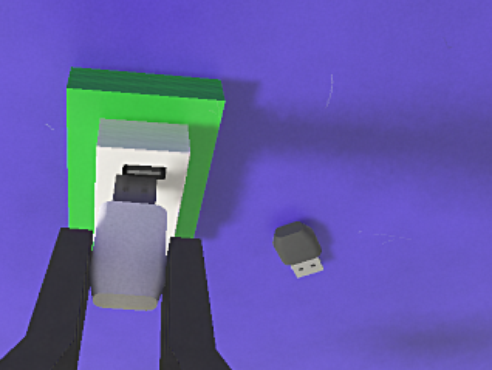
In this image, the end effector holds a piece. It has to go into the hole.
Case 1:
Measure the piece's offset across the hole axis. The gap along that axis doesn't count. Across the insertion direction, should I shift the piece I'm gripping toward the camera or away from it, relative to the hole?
I should shift it toward the camera.
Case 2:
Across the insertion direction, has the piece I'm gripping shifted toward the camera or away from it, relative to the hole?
It has shifted away from the camera.
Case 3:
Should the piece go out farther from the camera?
No
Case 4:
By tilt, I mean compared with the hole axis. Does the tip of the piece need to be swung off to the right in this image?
No.
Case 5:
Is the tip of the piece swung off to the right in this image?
Yes.
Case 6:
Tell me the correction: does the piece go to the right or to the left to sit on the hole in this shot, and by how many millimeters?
To the right, 2 millimeters
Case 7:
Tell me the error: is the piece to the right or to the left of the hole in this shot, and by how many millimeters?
To the left, 2 millimeters
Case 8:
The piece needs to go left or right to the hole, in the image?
Right
